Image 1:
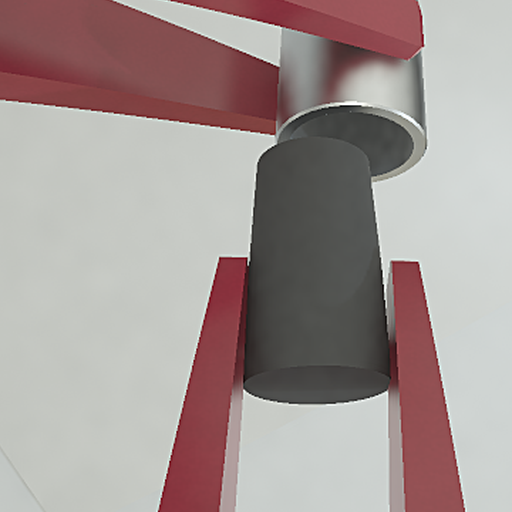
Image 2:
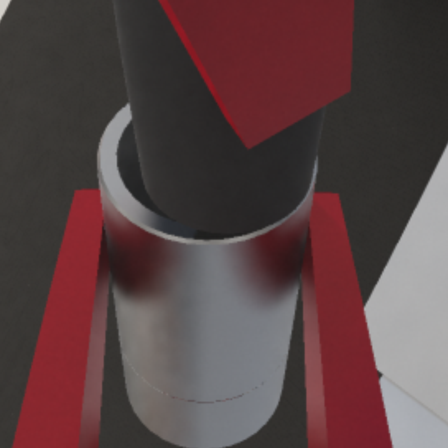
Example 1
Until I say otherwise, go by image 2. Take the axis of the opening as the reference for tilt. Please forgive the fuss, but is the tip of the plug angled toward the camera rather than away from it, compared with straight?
Yes
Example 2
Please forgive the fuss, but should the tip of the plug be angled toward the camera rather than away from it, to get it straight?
No
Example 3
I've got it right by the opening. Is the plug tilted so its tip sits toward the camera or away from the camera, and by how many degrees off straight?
Tip toward the camera, 2°
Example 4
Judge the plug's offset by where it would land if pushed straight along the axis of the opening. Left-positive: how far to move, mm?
2.5 mm
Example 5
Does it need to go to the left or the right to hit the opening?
left
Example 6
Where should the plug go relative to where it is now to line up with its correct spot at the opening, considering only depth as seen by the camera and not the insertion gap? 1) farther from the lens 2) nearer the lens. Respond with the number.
1
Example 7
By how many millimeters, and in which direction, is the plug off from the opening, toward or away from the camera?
6.5 mm toward the camera
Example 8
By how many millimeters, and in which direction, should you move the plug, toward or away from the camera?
6.5 mm away from the camera
